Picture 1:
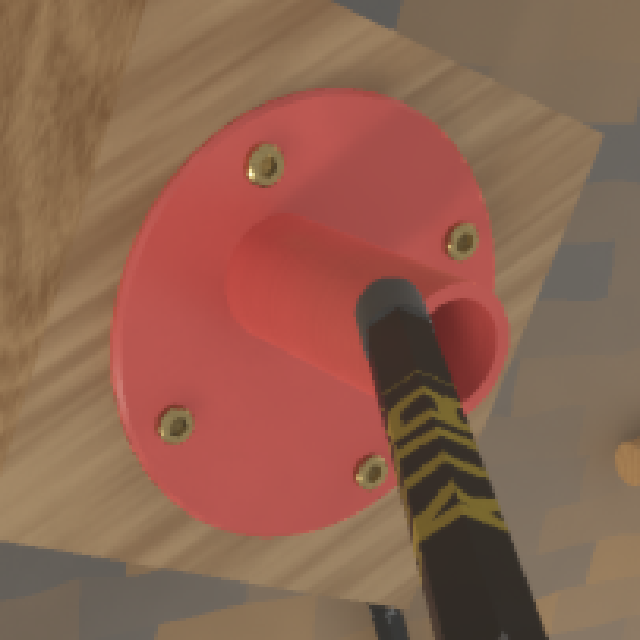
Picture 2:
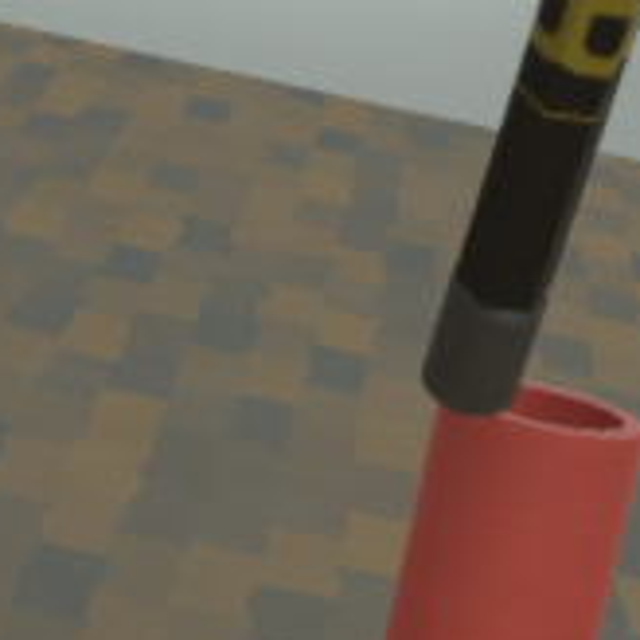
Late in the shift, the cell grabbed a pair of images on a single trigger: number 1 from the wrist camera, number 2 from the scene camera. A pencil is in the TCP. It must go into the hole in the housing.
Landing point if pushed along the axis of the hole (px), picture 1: [377, 303]
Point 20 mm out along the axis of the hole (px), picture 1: [546, 397]
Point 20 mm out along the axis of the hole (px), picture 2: [590, 203]
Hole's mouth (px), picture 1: [452, 354]
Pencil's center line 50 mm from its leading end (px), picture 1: [434, 458]
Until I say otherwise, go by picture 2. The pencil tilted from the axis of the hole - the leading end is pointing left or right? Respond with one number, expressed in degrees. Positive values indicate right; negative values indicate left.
-4
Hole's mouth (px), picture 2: [544, 406]
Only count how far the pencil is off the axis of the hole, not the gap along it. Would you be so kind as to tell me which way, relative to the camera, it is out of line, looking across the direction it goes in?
Toward the camera
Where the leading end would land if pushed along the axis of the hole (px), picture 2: [459, 418]
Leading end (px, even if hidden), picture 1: [389, 308]
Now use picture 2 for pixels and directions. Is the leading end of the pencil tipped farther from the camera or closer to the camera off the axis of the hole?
Farther
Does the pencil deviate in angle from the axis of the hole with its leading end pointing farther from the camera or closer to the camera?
Farther
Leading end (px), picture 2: [466, 389]
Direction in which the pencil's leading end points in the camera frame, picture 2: [-0.18, 0.70, 0.69]
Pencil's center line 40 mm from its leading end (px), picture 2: [575, 56]
